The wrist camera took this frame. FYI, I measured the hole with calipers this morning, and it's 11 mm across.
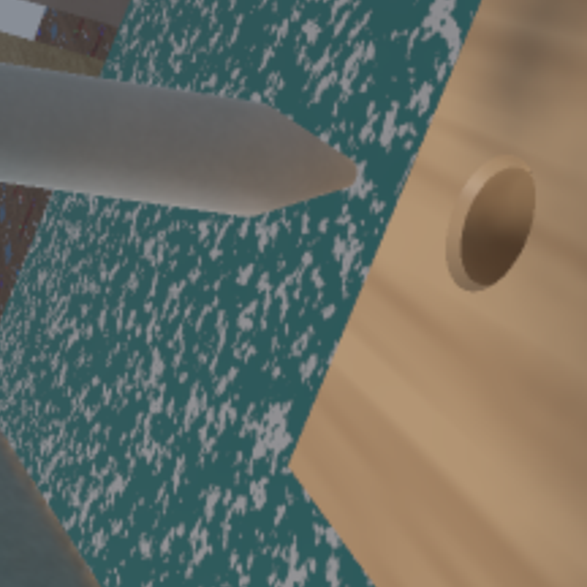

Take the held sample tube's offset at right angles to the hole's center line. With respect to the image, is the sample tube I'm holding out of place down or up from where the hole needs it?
up

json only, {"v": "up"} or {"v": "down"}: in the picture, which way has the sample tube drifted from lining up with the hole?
{"v": "up"}

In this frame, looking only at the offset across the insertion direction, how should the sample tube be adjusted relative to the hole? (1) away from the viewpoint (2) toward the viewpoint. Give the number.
2

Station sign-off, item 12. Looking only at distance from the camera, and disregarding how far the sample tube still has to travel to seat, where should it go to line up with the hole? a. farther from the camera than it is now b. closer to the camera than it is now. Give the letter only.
b

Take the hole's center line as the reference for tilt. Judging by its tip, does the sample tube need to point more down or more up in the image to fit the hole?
down

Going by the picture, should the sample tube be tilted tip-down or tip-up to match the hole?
tip-down

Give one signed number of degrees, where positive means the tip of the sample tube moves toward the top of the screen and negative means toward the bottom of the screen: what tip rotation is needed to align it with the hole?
-7

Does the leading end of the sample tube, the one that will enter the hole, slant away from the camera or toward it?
away

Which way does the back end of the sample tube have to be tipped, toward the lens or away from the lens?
Away from the lens
